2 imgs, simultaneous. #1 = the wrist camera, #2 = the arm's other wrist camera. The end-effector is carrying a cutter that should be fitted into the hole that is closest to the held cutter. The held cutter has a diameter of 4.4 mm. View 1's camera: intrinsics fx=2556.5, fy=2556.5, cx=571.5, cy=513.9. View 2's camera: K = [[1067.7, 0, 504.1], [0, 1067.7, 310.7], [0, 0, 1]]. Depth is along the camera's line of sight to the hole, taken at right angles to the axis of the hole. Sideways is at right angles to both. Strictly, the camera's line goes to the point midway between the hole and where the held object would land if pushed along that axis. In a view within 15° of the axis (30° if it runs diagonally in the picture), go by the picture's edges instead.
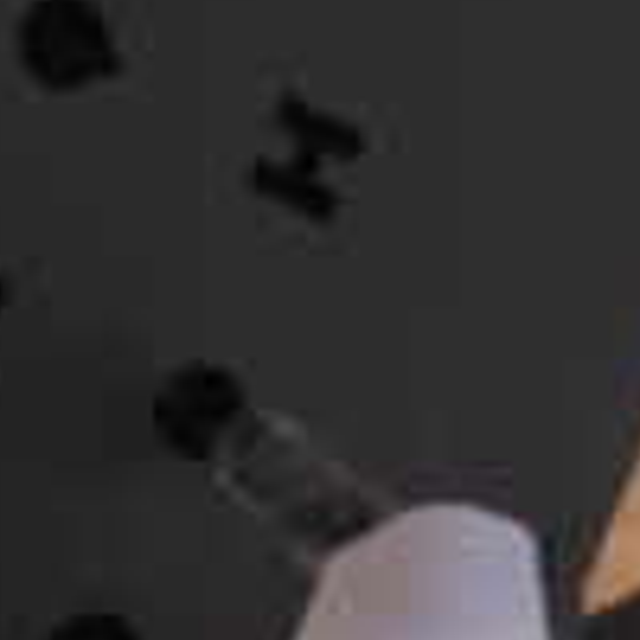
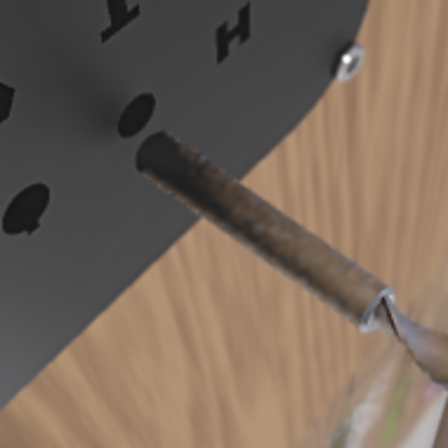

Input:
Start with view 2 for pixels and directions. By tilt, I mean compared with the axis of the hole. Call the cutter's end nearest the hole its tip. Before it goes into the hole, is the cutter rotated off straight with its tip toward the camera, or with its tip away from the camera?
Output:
It's rotated with its tip away from the camera.
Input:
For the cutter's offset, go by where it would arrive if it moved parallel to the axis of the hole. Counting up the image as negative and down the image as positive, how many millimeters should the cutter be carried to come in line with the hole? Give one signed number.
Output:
-2 mm
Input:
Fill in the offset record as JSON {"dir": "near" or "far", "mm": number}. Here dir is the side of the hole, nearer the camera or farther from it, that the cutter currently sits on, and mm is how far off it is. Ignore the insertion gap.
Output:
{"dir": "far", "mm": 2}
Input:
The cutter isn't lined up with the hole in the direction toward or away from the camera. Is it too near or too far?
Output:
Too far
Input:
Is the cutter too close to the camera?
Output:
No.
